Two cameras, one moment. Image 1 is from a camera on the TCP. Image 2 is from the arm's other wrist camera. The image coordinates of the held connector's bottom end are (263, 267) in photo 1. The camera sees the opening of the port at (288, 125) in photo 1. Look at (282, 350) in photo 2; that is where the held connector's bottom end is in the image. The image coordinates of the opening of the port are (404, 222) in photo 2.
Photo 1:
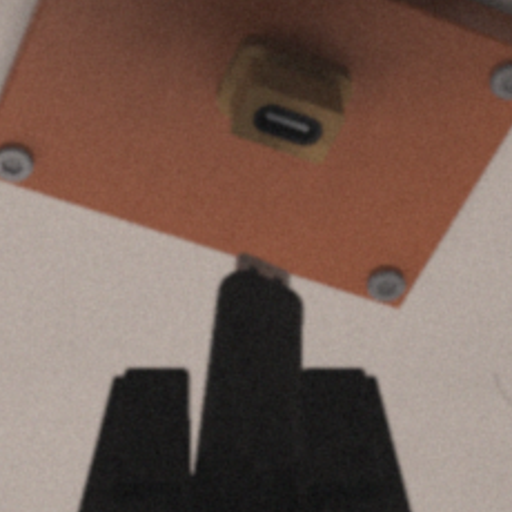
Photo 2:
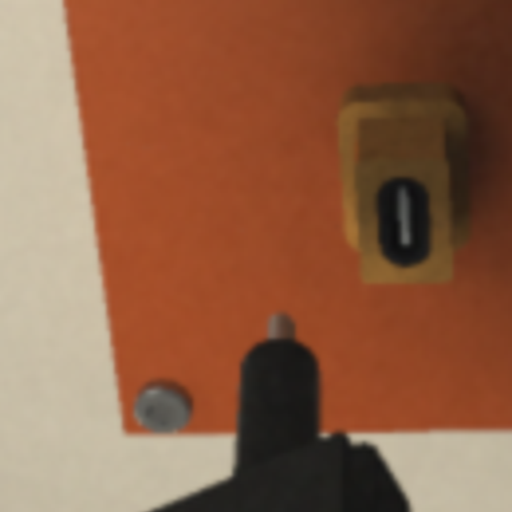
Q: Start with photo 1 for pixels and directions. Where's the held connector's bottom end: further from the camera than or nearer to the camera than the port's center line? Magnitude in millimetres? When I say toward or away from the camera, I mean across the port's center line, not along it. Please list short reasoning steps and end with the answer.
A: Photo 1: tip at (263, 267), port at (288, 125)
Photo 2: tip at (282, 350), port at (404, 222)
Let g be the gap along the axis, d the offset away from photo 1's camera, and s the offset to the right in photo 1
s ≈ -5.4 mm
In photo 1 it looks 19.3 mm out along the axis: 0.56 g + 0.83 d + 0.02 s = 19.3
In photo 2 it looks -11.2 mm across the axis (right is positive): -0.85 d + 0.52 s = -11.2
Solving: g = 20.0 mm, d = 9.9 mm
Answer: 9.9 mm further
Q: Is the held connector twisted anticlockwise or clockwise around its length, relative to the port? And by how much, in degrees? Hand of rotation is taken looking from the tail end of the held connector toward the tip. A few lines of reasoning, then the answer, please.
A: Across its tip, its midline runs from (236, 255) to (289, 278)
Matched to the port, that would run from (236, 256) to (289, 278)
So it's rolled about 2° clockwise
Answer: 2° clockwise
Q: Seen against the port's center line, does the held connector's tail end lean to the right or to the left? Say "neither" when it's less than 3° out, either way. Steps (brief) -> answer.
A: Tip at (263, 267)
30 mm back along its center line: (251, 414)
If it were straight, that would be at (273, 435)
The difference has a component of 20.2 px to the left
At about 8.44 px/mm, that's 20.2 / 8.44 = 2.4 mm
Its tail end leans asin(2.4 / 30) = 5° that way, so its tip points to the right
Answer: Left
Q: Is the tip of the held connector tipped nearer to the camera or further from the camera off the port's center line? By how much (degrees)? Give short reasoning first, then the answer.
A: Tip at (263, 267)
30 mm back along its center line: (251, 414)
If it were straight, that would be at (273, 435)
The difference has a component of 20.6 px nearer to the camera
At about 6.16 px/mm, that's 20.6 / 6.16 = 3.3 mm
Its tail end leans asin(3.3 / 30) = 6° that way, so its tip points further from the camera
Answer: 6° further
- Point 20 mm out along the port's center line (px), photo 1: (296, 207)
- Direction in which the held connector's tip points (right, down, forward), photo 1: [0.06, -0.34, 0.94]
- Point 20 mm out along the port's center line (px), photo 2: (401, 348)
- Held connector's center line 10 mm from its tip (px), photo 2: (280, 412)
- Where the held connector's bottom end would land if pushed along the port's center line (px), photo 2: (296, 223)
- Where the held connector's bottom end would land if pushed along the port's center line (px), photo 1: (257, 180)
